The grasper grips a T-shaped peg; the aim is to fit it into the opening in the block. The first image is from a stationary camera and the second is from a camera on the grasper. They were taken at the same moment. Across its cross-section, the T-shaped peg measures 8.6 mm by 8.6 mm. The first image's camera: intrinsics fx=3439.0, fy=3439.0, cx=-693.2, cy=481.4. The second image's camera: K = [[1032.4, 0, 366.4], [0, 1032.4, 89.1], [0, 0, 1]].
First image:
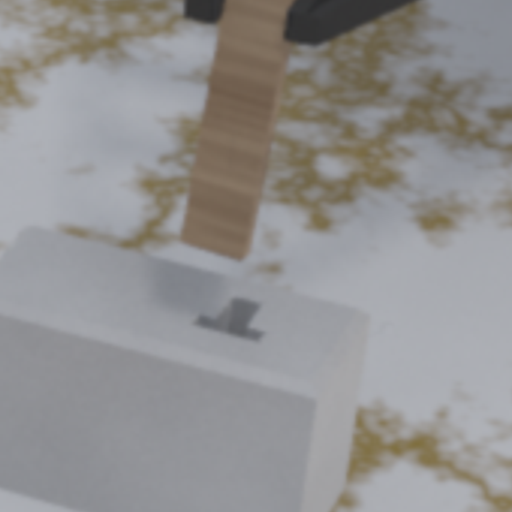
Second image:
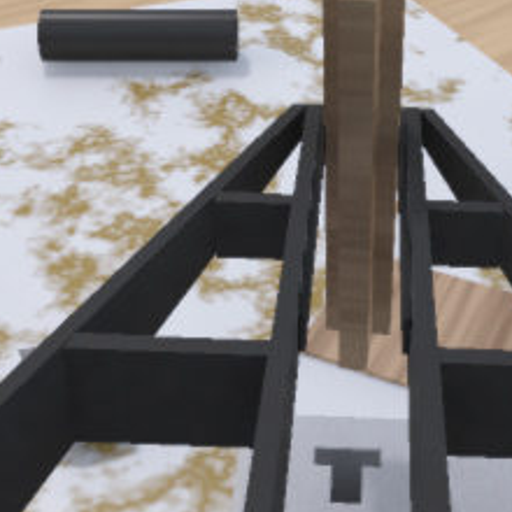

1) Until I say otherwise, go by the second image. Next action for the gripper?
Tilt the T-shaped peg's top 9° away from the camera, pivoting on its bottom. Twist it 5° counterclockwise, as seen from its top. Shift the T-shaped peg 0.5 mm left and 7.8 mm toward the camera. Then push it straight in.

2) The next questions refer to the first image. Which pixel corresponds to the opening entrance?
(236, 315)

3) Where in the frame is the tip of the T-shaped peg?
(223, 243)

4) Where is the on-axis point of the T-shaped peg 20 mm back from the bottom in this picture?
(251, 98)

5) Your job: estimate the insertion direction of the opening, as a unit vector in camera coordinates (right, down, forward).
[0.06, 0.80, 0.59]

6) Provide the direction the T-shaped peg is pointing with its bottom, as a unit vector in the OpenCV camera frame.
[-0.04, 0.87, 0.49]

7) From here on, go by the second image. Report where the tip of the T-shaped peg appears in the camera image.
(356, 345)

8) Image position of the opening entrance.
(347, 474)

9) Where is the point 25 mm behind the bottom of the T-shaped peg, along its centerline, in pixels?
(358, 208)

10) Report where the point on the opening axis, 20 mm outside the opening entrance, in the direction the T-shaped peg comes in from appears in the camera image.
(351, 360)

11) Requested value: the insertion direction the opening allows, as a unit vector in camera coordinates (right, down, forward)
[-0.04, 0.88, 0.47]

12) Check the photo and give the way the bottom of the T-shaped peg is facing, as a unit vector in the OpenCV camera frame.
[-0.02, 0.80, 0.60]

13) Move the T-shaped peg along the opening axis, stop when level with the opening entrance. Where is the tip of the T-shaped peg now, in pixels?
(352, 430)

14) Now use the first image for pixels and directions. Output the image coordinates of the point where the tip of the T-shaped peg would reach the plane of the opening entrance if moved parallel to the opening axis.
(211, 343)
